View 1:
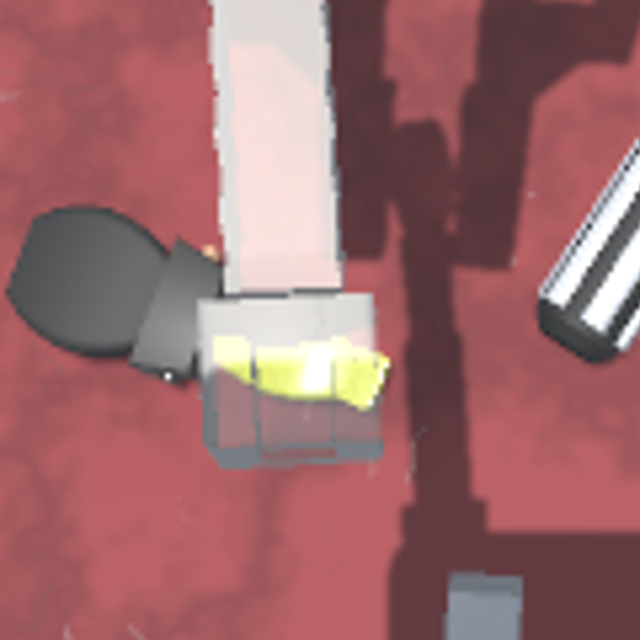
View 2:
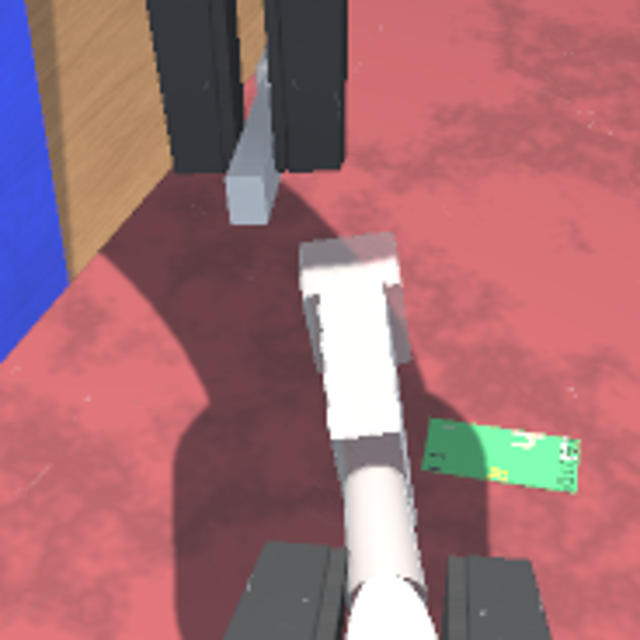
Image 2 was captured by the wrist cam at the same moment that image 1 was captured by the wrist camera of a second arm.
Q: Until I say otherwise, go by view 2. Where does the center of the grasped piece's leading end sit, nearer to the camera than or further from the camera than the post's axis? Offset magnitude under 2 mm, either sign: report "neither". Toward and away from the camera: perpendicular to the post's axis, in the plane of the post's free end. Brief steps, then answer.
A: View 2: leading end at (352, 276), post at (246, 201)
View 1: leading end at (297, 454), post at (486, 584)
Let g be the gap along the axis, d the offset away from view 2's camera, and s the offset to the right in view 2
s ≈ 16.3 mm
In view 2 it looks 5.0 mm out along the axis: 0.47 g + 0.88 d - 0.08 s = 5.0
In view 1 it looks 8.7 mm out along the axis: 0.98 g + 0.18 d + 0.06 s = 8.7
Solving: g = 7.3 mm, d = 3.3 mm
So: Further

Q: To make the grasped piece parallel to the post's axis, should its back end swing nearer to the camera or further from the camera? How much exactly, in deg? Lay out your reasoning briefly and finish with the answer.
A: Leading end at (352, 276)
50 mm back along its center line: (385, 583)
If it were straight, that would be at (315, 512)
The difference has a component of 66.0 px further from the camera
At about 7.08 px/mm, that's 66.0 / 7.08 = 9.3 mm
Its back end leans asin(9.3 / 50) = 11° that way, so its leading end points nearer to the camera
So: Nearer, 11 degrees

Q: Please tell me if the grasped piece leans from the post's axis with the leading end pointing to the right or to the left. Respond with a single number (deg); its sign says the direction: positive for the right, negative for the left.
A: -11

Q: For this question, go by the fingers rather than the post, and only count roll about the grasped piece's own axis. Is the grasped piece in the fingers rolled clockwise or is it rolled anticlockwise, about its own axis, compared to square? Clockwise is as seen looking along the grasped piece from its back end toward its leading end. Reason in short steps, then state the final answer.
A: Across its leading end, its midline runs from (306, 282) to (399, 269)
Square in the fingers, that would run from (305, 277) to (399, 274)
So it's rolled about 8° anticlockwise
So: Anticlockwise

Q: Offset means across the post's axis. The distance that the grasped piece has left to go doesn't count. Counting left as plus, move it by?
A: 16.3 mm

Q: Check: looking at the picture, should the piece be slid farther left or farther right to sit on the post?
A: Farther left
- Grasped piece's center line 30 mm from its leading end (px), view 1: (275, 61)
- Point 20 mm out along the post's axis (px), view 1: (505, 302)
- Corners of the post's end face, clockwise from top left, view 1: (451, 572), (522, 577), (522, 596), (447, 591)
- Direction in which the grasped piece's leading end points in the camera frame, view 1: [0.07, 0.99, -0.10]
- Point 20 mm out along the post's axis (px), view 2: (223, 272)
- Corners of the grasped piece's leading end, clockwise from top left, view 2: (297, 241), (393, 229), (404, 308), (313, 320)
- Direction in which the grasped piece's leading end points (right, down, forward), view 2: [-0.12, -0.73, 0.67]
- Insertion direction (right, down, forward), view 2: [0.02, -0.56, 0.83]
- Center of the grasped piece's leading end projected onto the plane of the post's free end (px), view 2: (356, 250)
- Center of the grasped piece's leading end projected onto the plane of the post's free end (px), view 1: (292, 550)

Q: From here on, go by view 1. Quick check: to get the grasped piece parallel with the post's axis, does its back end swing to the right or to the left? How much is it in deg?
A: Right, 7 degrees

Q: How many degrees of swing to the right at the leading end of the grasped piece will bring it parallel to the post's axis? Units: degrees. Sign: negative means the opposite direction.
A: -7
